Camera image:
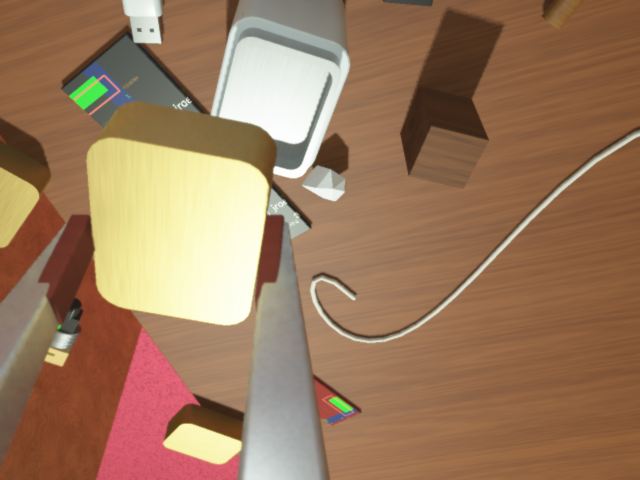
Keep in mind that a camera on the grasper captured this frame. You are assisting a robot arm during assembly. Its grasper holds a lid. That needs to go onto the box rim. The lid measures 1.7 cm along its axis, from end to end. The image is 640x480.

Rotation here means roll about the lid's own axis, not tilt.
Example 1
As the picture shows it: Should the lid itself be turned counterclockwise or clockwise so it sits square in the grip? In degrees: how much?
Counterclockwise, 11 degrees

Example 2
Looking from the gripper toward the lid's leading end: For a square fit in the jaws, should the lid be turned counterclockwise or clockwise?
Counterclockwise

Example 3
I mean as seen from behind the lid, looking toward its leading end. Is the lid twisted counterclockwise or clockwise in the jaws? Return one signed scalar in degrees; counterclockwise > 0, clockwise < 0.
-11

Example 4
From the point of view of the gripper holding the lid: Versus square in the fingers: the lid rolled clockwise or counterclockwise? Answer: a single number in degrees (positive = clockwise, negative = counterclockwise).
11
